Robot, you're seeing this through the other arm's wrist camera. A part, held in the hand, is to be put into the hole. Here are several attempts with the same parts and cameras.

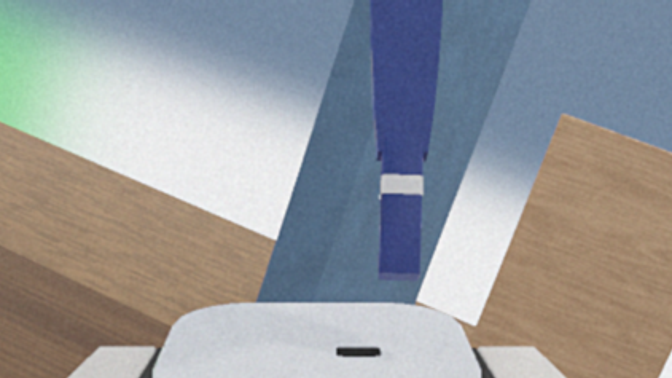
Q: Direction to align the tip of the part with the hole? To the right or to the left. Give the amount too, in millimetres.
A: 4 mm left
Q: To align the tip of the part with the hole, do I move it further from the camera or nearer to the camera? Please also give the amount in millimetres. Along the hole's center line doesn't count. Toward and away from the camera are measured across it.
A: 0 mm
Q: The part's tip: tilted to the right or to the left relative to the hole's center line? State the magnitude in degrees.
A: 0°
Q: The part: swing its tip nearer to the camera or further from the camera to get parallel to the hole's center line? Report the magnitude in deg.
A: 29° further

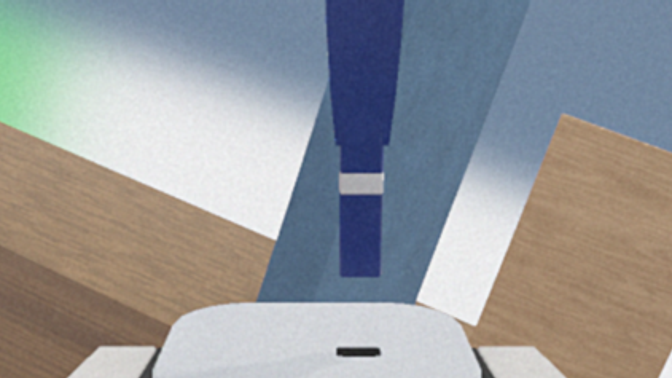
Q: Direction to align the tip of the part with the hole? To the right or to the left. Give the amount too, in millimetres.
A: 0 mm
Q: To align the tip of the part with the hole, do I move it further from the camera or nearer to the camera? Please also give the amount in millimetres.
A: 0 mm
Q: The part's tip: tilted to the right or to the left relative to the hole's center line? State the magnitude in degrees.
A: 0°
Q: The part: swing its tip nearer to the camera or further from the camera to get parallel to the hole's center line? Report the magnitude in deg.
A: 0°
